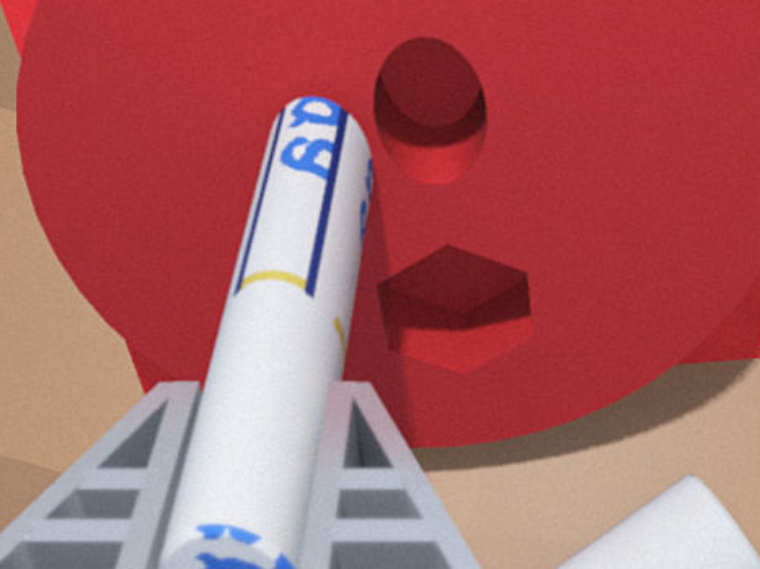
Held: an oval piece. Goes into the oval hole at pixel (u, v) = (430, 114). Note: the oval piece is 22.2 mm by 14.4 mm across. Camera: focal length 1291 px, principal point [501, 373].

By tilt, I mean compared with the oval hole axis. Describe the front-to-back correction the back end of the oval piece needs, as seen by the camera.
Leaning toward the camera

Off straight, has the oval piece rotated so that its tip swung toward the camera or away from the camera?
Toward the camera

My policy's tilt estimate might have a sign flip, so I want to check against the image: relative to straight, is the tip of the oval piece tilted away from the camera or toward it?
The tip is tilted toward the camera.

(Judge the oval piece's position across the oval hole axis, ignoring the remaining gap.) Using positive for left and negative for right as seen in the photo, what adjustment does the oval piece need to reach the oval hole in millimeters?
-14.4 mm

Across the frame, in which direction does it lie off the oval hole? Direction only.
left

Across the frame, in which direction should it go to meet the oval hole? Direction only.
right

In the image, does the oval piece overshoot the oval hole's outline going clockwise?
Yes.

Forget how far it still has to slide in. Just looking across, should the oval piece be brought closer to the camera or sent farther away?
closer

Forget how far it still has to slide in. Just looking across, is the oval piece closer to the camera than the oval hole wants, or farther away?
farther away

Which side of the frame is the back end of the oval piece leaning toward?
Left

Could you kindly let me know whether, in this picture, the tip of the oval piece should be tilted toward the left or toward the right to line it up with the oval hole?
The tip should be tilted toward the left.
